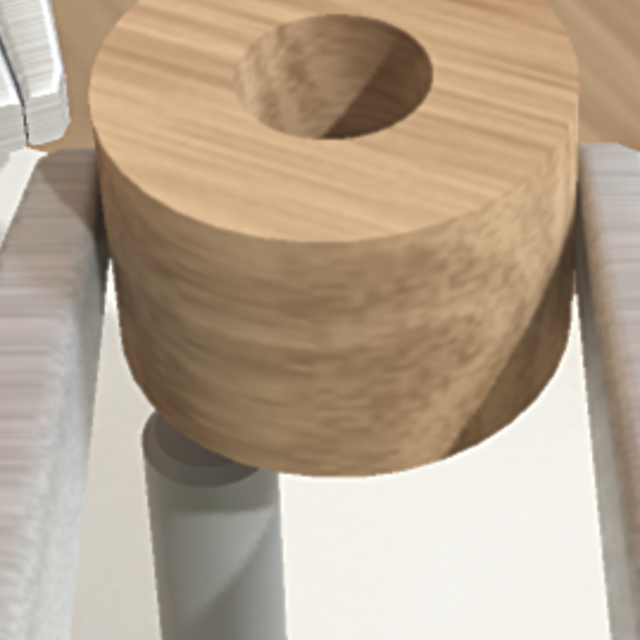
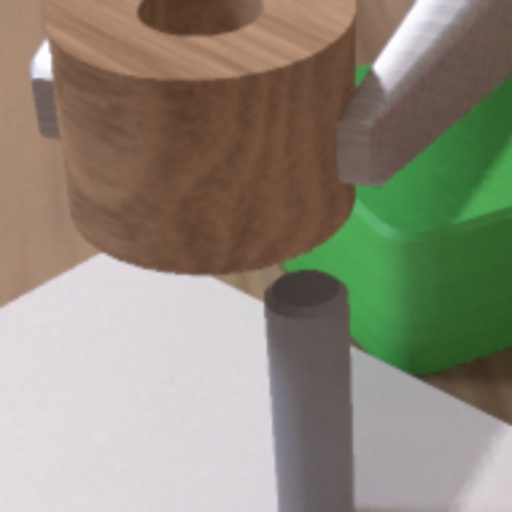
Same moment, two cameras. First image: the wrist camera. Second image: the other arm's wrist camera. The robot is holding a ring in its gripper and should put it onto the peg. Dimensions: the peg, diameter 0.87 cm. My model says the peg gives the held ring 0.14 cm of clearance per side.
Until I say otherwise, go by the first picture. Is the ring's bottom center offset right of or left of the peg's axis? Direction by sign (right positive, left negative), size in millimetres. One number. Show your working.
Bottom at (345, 310), peg at (208, 426)
Gap along the axis ≈ 8.9 mm
Pushed straight on, it lands at (347, 410)
Its miss has a component of 139.6 px right
Scale that way ≈ 15.74 px/mm
Offset = 139.6 / 15.74 = 8.9 mm
=> 8.9
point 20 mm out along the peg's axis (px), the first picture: (191, 190)
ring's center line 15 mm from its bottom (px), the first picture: (335, 125)
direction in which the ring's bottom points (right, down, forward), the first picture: [0.04, 0.78, 0.62]
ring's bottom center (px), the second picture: (212, 200)
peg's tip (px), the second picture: (305, 287)
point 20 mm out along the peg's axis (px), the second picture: (296, 96)
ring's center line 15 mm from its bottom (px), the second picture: (203, 49)
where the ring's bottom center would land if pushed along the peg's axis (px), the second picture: (220, 280)
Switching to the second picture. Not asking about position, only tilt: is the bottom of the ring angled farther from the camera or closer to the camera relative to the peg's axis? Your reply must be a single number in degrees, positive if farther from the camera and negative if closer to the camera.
0
